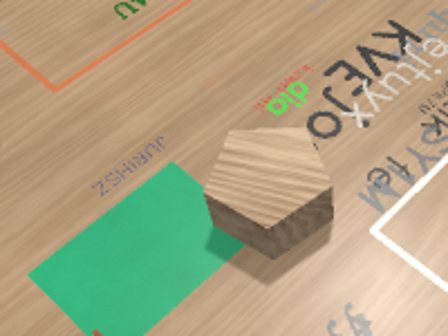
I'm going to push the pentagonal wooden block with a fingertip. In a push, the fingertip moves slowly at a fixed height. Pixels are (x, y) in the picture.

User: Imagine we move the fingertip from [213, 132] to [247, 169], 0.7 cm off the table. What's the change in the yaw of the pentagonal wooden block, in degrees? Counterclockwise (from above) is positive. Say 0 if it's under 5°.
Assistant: 0
